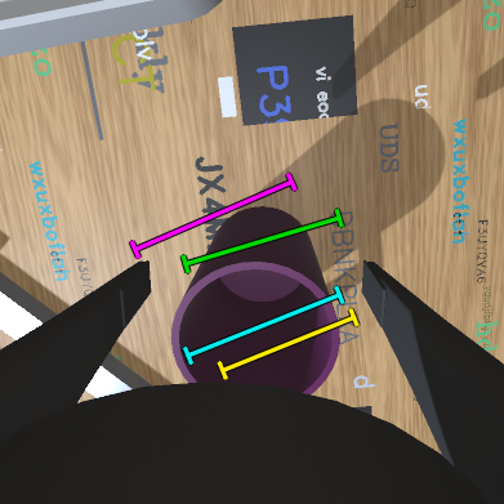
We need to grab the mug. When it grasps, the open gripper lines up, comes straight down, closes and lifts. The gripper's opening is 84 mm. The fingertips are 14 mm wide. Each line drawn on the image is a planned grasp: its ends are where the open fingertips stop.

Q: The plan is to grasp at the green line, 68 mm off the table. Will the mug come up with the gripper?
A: No.
